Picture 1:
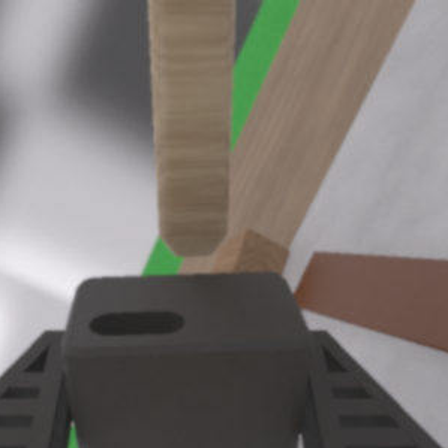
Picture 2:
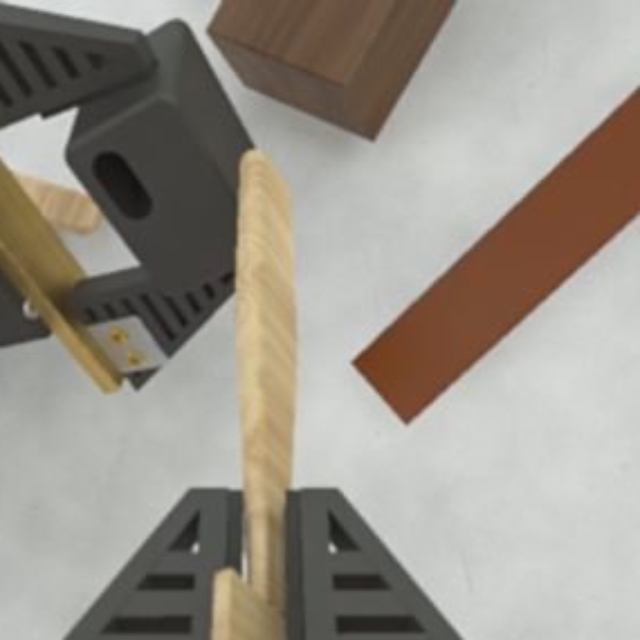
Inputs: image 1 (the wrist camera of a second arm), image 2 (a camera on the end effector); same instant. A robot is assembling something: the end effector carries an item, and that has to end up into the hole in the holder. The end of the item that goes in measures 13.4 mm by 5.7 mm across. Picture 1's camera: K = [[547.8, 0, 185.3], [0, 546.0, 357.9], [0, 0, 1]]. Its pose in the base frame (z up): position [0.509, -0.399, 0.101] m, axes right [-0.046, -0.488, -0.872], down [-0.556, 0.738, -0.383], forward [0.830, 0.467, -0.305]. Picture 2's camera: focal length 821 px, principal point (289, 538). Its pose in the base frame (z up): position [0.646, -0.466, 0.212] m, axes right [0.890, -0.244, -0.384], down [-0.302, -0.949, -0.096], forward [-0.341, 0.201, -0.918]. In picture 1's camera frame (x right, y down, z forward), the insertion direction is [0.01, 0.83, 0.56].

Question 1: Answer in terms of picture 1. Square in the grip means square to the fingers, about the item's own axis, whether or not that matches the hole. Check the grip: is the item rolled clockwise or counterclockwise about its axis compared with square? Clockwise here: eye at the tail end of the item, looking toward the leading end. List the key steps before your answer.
Across its leading end, its midline runs from (173, 254) to (213, 251)
Square in the fingers, that would run from (175, 249) to (212, 256)
So it's rolled about 31° counterclockwise
Answer: counterclockwise
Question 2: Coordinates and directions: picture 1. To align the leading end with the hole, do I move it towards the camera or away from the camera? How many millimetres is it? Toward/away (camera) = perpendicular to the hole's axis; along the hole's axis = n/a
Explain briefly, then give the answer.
Picture 1: leading end at (193, 253), hole at (137, 323)
Picture 2: leading end at (266, 171), hole at (123, 186)
Let g be the gap along the axis, d the offset away from picture 1's camera, and s the offset to the right in picture 1
s ≈ 10.2 mm
In picture 1 it looks 13.0 mm out along the axis: 0.87 g + 0.5 d - 0.03 s = 13.0
In picture 2 it looks -10.8 mm out along the axis: 0.48 g - 0.64 d + 0.6 s = -10.8
Solving: g = 0.1 mm, d = 26.5 mm
Answer: towards, 26.5 mm
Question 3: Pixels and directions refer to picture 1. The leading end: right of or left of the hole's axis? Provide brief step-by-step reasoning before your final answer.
Leading end at (193, 253), hole at (137, 323)
Gap along the axis ≈ 0.1 mm
Pushed straight in, it lands at (193, 253)
Its miss has a component of 58.2 px right
Scale that way ≈ 5.7 px/mm
Offset = 58.2 / 5.7 = 10.2 mm
Answer: right
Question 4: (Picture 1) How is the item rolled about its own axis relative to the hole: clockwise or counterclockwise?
counterclockwise
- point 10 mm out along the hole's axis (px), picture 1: (132, 263)
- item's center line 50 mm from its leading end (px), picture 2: (267, 328)
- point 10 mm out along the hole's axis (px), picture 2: (117, 213)
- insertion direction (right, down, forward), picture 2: [-0.02, -0.77, 0.63]
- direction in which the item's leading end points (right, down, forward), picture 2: [-0.02, -0.77, 0.63]
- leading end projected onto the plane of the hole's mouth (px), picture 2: (266, 171)
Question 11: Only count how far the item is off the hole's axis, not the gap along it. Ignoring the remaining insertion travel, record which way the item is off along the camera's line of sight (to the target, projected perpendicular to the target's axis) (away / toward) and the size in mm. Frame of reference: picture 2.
Toward, 8.2 mm
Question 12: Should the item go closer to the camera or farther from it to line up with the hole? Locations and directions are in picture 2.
Farther
